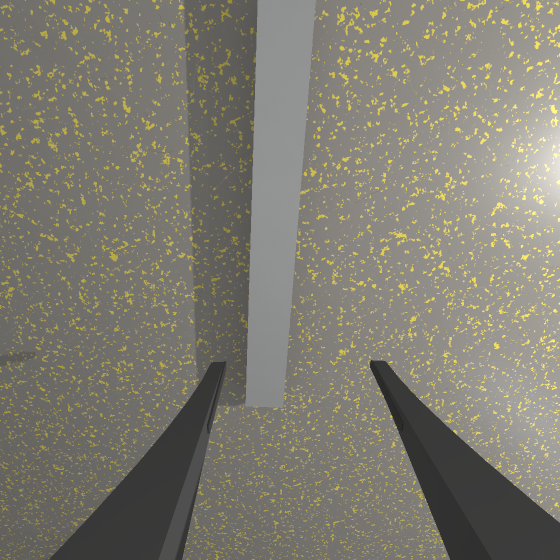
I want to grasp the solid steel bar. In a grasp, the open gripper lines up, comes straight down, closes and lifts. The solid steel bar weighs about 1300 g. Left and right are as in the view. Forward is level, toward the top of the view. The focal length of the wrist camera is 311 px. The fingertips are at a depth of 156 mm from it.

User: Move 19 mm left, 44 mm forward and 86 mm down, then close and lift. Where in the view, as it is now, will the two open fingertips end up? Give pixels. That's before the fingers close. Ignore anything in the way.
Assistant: (214, 240) and (315, 239)

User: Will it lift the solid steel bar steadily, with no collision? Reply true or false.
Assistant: true

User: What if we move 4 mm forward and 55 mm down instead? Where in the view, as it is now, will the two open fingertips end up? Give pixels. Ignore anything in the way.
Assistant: (239, 309) and (347, 308)

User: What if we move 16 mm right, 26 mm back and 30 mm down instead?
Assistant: (262, 371) and (378, 370)

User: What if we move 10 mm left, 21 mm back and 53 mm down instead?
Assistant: (226, 344) and (331, 344)

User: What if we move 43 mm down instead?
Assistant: (236, 324) and (351, 323)

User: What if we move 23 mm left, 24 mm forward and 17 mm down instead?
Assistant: (185, 307) and (322, 306)

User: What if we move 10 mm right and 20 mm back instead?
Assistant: (247, 396) and (385, 395)

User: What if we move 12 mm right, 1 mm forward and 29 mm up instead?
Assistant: (244, 402) and (419, 401)

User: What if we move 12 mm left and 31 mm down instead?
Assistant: (214, 333) and (335, 332)
